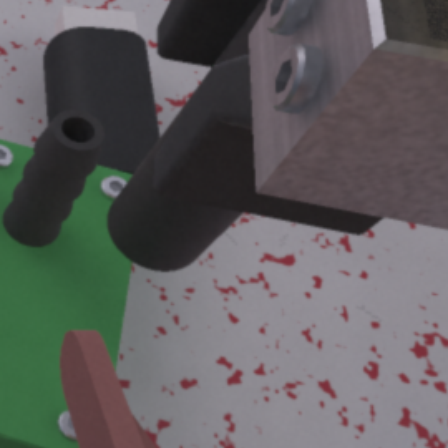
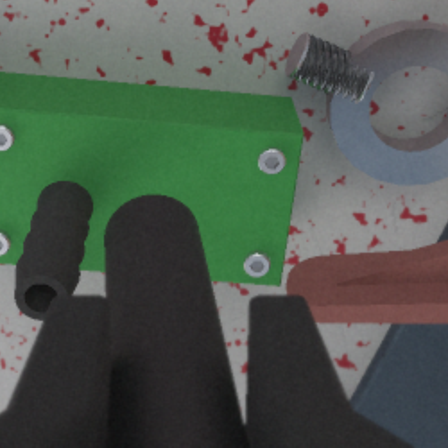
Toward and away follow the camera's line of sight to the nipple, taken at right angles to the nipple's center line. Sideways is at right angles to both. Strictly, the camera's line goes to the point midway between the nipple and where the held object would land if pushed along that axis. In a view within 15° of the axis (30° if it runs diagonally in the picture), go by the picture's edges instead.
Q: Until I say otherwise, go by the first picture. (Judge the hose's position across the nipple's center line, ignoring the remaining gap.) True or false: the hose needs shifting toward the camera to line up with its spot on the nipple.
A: False
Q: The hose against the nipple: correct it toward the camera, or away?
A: away
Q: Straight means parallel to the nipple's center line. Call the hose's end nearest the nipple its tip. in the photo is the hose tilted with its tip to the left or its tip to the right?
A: left
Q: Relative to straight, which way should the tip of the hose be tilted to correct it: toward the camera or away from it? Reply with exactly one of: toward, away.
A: toward
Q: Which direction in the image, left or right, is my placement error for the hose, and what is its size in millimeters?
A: Right, 17.5 mm
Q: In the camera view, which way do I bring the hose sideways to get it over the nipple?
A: To the left
